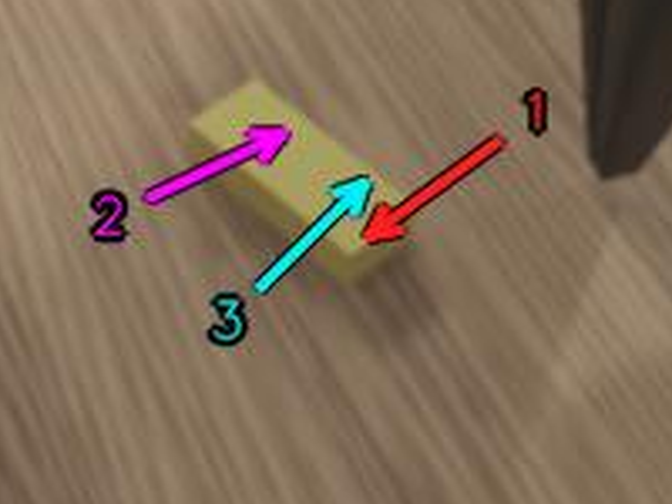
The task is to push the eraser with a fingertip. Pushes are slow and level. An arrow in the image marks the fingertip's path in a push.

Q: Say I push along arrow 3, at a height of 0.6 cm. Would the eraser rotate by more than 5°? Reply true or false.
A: true
